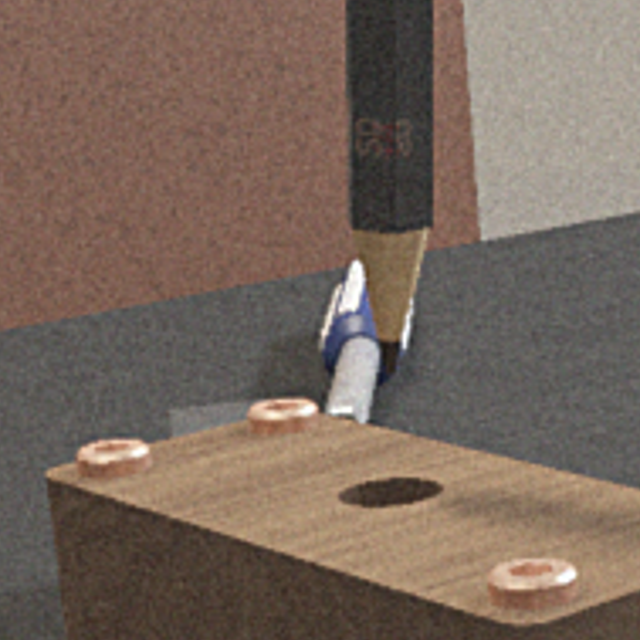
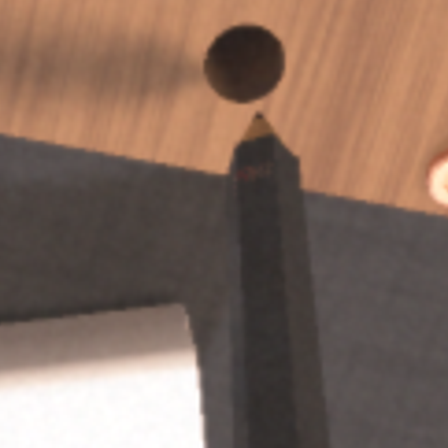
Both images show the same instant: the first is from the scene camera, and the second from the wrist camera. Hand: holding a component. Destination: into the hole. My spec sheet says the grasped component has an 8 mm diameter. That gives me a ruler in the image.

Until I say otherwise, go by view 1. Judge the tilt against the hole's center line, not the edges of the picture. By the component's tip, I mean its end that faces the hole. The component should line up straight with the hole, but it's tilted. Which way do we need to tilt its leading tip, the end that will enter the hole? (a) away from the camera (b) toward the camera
b
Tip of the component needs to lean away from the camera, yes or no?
No
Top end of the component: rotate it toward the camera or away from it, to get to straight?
Away
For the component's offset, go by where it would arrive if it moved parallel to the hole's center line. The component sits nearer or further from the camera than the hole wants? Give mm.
Further, 1.2 mm.
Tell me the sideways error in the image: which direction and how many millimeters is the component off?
Right, 0.9 mm
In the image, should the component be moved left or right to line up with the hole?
Left
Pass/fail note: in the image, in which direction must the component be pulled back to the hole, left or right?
Left
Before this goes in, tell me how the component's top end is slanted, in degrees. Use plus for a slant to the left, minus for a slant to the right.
-5°
